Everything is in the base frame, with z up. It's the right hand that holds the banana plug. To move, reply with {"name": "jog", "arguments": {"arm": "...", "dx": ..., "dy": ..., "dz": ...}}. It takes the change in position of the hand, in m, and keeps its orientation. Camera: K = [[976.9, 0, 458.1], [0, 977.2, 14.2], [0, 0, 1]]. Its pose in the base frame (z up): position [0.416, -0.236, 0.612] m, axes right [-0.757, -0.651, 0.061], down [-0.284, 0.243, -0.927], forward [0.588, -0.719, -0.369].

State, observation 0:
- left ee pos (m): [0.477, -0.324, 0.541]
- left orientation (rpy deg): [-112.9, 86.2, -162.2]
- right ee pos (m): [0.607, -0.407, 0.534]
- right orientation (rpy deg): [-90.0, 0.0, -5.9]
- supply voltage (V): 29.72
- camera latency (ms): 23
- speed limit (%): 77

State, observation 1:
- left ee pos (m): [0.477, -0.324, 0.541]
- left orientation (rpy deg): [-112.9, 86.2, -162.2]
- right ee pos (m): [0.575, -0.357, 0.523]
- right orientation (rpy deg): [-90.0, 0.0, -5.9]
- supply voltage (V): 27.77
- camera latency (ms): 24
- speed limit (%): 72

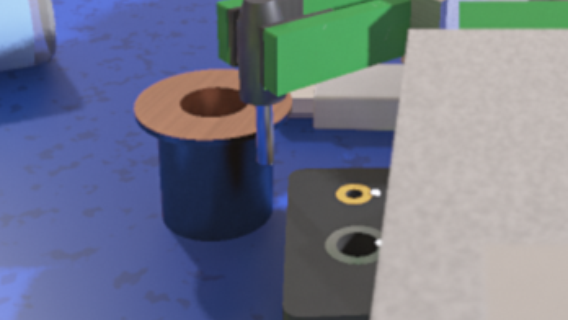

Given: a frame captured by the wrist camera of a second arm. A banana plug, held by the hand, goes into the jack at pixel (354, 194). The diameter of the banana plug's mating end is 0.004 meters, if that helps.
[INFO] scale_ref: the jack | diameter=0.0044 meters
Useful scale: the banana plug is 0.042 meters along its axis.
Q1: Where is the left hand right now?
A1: [0.477, -0.324, 0.541]

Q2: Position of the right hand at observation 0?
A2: [0.607, -0.407, 0.534]

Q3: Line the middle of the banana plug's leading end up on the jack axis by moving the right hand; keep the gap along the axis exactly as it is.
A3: {"name": "jog", "arguments": {"arm": "right", "dx": -0.017, "dy": -0.012, "dz": 0.000}}

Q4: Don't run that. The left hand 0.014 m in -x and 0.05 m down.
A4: {"name": "jog", "arguments": {"arm": "left", "dx": -0.014, "dy": 0.000, "dz": -0.050}}
